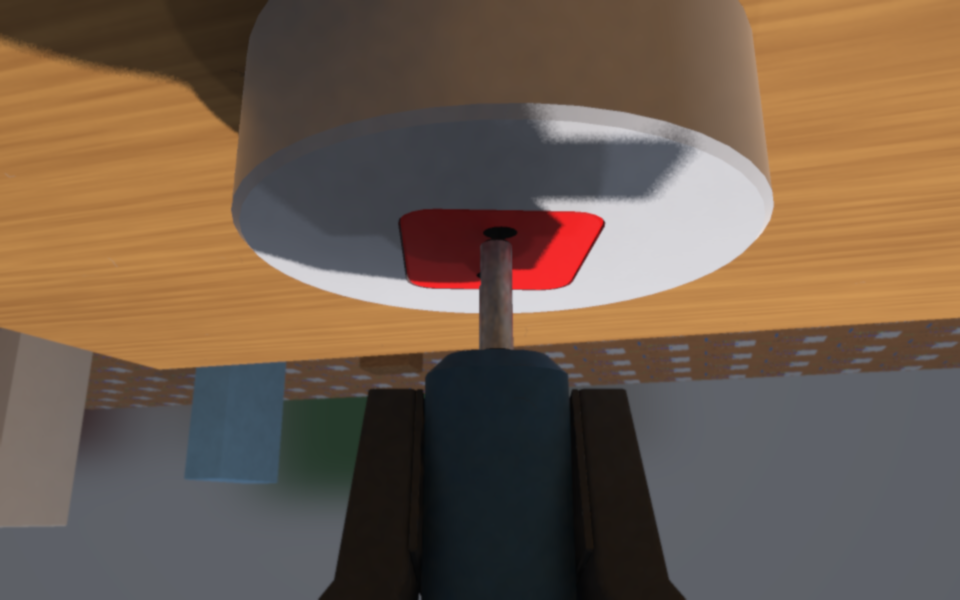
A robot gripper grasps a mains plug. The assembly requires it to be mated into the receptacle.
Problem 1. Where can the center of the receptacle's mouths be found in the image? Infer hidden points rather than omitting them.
(495, 255)
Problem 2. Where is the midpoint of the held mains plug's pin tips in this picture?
(494, 264)
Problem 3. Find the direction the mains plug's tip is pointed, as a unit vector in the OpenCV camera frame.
[0.00, -0.96, 0.28]
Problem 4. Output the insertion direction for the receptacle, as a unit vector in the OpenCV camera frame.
[0.00, -0.96, 0.28]
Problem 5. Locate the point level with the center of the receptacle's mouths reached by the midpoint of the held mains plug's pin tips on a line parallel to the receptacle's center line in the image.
(494, 257)
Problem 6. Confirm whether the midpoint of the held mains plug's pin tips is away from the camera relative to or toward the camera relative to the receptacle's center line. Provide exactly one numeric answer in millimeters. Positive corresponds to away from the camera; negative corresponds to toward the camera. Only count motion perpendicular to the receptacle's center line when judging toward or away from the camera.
1
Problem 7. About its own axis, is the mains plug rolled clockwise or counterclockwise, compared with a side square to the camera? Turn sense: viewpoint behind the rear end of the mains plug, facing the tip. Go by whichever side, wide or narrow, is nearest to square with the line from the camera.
Clockwise
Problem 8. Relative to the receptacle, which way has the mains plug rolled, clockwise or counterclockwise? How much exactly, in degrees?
2° counterclockwise
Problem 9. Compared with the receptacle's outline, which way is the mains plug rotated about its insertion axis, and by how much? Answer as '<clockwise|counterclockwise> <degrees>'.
counterclockwise 2
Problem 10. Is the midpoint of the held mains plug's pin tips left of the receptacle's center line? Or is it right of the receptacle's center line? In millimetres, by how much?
0 mm
